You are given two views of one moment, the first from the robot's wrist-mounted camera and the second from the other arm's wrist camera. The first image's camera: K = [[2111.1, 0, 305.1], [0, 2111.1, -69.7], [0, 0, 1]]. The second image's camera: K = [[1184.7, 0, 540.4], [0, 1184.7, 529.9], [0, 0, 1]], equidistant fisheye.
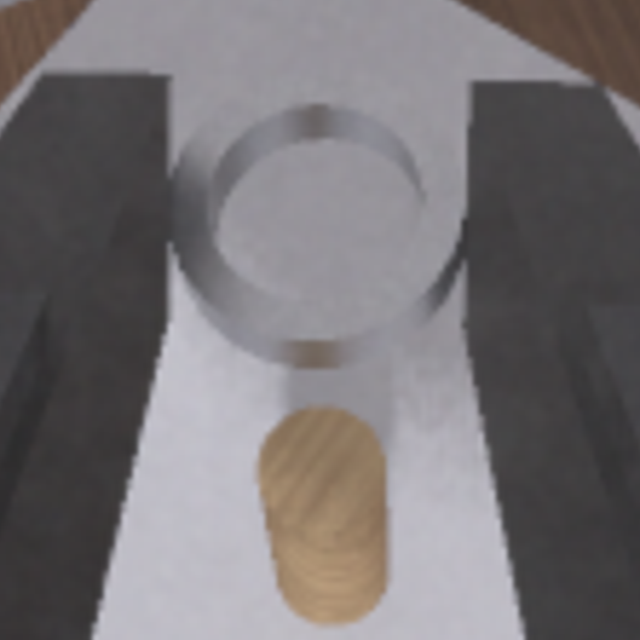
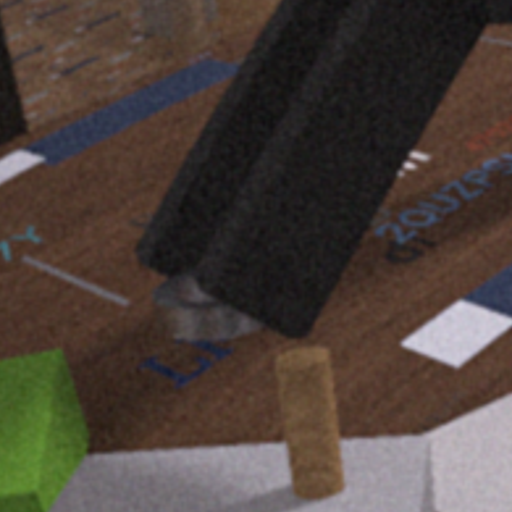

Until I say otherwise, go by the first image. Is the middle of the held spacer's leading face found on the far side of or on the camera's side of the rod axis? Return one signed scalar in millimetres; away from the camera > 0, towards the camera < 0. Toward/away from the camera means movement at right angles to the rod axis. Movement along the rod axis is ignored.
15.1
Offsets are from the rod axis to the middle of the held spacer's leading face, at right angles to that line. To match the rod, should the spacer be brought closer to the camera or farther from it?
Closer
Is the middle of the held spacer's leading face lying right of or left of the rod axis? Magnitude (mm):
right, 1.8 mm
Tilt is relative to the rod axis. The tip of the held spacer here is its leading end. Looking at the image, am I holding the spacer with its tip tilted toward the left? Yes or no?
No
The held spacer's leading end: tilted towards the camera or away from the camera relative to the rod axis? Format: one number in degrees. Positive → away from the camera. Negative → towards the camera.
-1
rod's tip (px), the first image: [321, 468]
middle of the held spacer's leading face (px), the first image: [321, 232]
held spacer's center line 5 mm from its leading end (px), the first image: [315, 205]
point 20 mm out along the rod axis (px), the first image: [311, 377]
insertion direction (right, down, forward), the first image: [0.04, 0.54, 0.84]
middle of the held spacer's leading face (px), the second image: [219, 316]
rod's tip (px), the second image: [302, 356]
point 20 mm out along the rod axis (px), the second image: [290, 255]
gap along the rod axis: 11.9 mm
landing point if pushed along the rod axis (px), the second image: [228, 377]
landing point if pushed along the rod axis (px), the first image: [326, 292]
